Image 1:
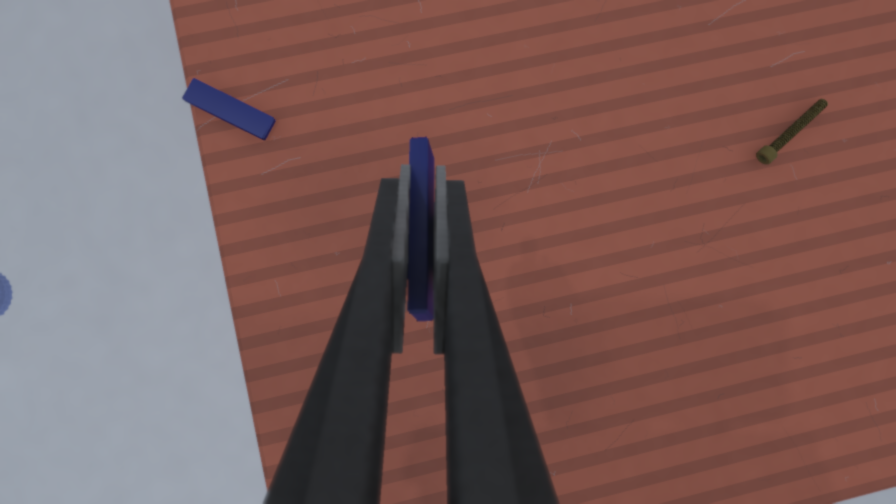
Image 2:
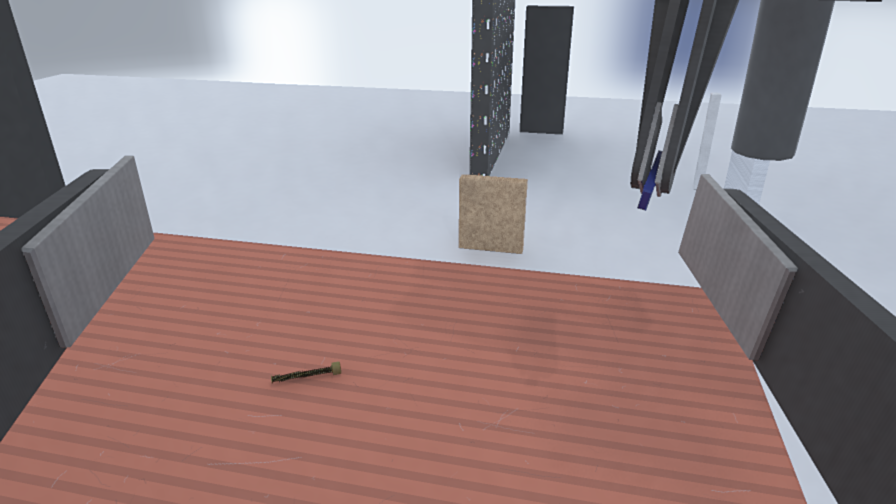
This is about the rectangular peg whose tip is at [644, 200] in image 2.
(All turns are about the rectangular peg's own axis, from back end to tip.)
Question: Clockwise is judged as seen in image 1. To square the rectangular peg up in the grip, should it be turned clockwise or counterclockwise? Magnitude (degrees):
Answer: 9° clockwise
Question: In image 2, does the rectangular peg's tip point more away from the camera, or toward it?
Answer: Toward
